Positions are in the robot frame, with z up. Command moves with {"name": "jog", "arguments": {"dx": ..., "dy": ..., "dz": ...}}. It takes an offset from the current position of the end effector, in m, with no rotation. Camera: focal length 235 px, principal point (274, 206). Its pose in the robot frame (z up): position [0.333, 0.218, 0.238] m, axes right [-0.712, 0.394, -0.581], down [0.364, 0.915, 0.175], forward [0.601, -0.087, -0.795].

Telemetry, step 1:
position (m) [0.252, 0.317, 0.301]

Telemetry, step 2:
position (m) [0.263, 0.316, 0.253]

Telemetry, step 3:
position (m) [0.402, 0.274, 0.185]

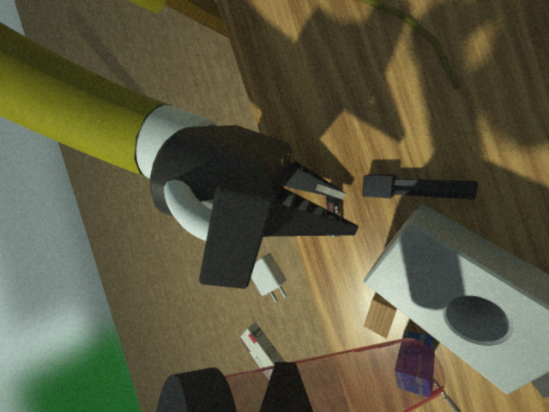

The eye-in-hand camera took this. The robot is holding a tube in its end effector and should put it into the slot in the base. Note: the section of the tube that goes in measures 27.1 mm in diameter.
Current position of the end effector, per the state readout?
[0.402, 0.274, 0.185]

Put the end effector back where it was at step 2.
{"name": "jog", "arguments": {"dx": -0.139, "dy": 0.042, "dz": 0.068}}

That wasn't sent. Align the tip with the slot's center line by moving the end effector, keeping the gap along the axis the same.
{"name": "jog", "arguments": {"dx": -0.030, "dy": -0.003, "dz": 0.000}}
